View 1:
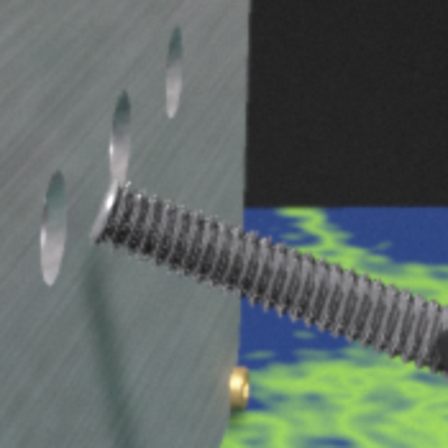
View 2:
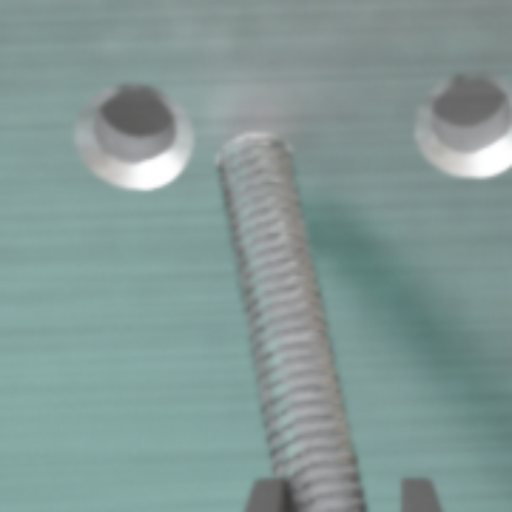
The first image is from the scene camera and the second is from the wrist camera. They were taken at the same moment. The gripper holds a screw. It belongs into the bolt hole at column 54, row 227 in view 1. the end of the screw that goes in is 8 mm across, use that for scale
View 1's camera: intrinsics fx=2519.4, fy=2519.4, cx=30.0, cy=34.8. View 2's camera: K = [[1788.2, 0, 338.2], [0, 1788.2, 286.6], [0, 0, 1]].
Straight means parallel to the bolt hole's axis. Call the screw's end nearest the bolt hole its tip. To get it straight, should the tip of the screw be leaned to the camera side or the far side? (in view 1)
Lean it 14° to the far side.

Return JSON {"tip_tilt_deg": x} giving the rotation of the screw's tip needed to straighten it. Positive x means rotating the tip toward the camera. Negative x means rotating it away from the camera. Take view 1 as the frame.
{"tip_tilt_deg": -14}

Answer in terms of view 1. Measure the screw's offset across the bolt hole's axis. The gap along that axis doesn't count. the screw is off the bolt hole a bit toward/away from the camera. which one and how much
away, 12 mm

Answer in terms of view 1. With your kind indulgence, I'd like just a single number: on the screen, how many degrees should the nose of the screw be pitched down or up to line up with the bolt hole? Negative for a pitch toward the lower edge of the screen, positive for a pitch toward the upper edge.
-16°

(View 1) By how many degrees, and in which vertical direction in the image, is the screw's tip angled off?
16° up

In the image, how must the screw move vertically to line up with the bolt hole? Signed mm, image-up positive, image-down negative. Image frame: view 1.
-2 mm
